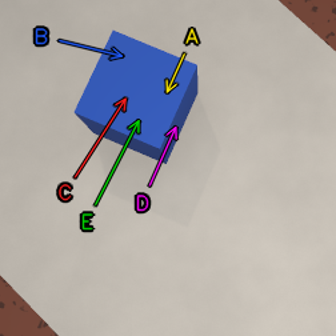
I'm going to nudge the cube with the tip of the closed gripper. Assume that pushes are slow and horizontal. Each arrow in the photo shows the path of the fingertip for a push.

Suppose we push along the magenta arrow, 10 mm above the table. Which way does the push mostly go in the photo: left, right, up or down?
up

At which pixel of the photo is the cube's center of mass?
(141, 101)

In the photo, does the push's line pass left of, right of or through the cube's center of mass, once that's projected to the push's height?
Right of it

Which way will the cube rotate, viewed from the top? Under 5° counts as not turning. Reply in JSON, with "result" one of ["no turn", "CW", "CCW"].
{"result": "CCW"}
